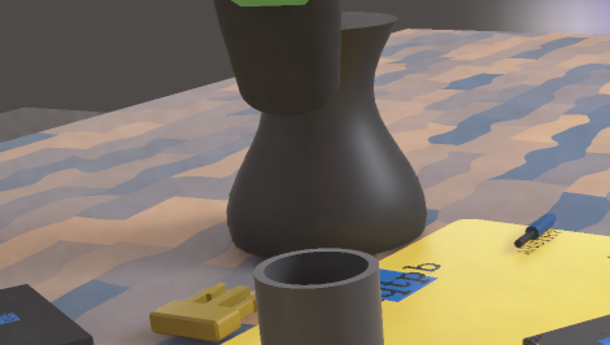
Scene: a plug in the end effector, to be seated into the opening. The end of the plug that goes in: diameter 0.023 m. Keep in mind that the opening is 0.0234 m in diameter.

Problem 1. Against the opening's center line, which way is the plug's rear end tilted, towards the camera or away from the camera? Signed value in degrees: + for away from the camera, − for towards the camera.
-30
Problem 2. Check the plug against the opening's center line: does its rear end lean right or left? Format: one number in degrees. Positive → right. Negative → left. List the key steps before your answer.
Lower end at [289, 82]
10 mm back along its center line: [283, 42]
If it were straight, that would be at [284, 32]
The difference has a component of 1.6 px left
At about 5.18 px/mm, that's 1.6 / 5.18 = 0.3 mm
Its rear end leans asin(0.3 / 10) = 2° that way, so its lower end points right
Answer: -2
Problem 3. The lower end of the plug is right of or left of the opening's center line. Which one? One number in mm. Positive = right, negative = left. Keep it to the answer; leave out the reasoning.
-2.2
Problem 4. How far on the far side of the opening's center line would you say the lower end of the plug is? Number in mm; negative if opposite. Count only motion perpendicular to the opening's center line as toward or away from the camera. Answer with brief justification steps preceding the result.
Lower end at [289, 82], opening at [316, 267]
Gap along the axis ≈ 43.3 mm
Pushed straight in, it lands at [308, 284]
Its miss has a component of 16.4 px towards the camera
Scale that way ≈ 1.46 px/mm
Offset = 16.4 / 1.46 = 11.2 mm
Answer: -11.2
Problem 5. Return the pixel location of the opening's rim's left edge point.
[263, 271]
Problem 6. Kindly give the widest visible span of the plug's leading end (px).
101 px
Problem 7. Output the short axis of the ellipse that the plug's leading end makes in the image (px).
64 px
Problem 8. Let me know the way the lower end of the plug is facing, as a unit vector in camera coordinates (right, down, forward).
[-0.05, 0.63, 0.78]
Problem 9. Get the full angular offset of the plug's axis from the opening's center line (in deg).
30 degrees
